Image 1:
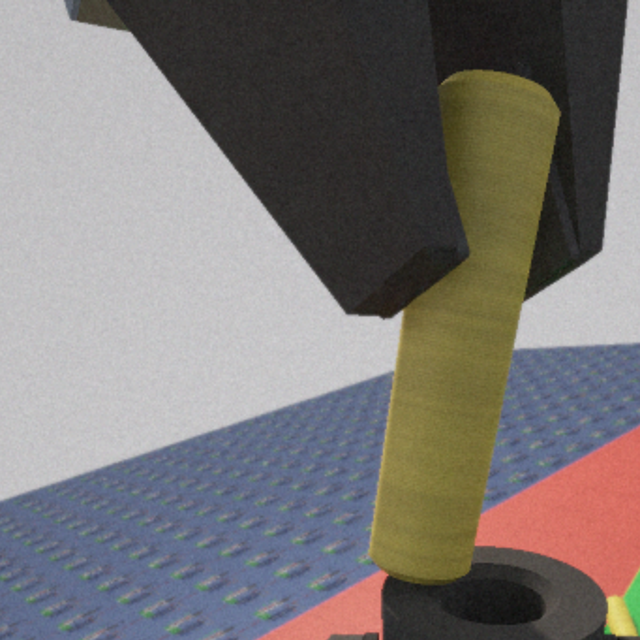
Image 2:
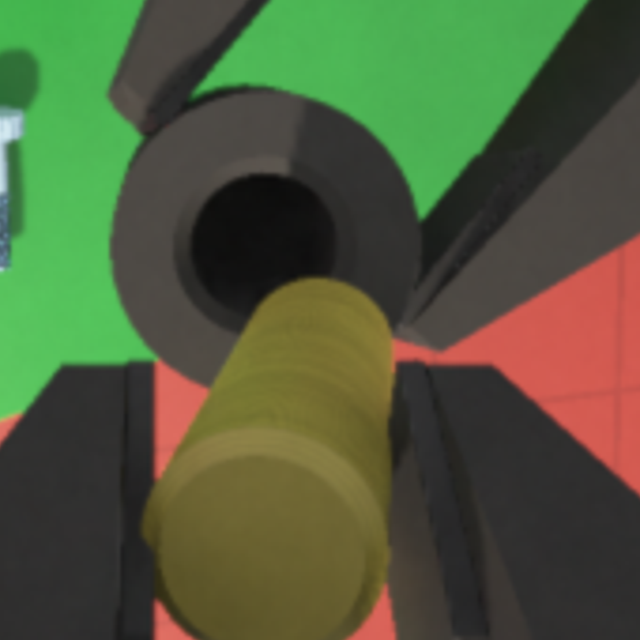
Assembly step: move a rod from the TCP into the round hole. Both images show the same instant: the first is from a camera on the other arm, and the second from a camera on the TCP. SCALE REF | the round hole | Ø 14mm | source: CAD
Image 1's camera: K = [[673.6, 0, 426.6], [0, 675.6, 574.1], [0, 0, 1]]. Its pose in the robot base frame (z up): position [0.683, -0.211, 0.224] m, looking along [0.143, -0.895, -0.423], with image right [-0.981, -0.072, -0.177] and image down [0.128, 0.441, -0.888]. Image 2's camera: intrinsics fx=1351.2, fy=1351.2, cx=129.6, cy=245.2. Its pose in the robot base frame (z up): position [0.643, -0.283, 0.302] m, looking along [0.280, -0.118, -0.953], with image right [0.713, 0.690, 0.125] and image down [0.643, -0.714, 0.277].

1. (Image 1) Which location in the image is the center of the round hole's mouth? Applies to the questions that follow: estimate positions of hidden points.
(493, 591)
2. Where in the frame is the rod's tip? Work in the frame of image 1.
(418, 568)
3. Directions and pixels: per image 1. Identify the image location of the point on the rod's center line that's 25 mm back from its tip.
(450, 377)
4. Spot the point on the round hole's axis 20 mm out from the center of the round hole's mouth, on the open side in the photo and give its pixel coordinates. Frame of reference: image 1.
(505, 439)
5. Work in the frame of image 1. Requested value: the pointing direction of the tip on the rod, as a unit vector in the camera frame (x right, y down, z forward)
[-0.16, 0.93, 0.34]
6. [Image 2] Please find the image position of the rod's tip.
(319, 348)
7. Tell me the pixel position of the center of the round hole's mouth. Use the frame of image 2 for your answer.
(264, 248)
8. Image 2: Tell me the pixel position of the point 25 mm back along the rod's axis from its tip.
(300, 416)
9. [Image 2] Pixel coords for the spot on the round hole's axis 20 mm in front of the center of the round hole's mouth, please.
(284, 284)
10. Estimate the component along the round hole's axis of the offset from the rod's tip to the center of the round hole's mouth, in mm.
1
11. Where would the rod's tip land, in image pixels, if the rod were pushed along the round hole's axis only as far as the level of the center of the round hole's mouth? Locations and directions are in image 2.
(317, 346)
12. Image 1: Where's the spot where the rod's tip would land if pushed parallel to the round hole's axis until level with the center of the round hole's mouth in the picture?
(417, 575)
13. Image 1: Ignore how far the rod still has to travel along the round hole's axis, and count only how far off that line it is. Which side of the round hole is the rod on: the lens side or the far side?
the far side
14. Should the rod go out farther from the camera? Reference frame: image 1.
No
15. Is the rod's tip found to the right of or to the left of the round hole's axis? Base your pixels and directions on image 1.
left
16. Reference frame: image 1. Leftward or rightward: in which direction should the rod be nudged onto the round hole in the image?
Rightward
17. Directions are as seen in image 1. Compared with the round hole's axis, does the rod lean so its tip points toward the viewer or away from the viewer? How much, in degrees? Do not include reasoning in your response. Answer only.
6 degrees toward
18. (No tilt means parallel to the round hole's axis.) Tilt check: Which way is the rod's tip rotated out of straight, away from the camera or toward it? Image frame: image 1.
The tip is rotated 6° toward the camera.
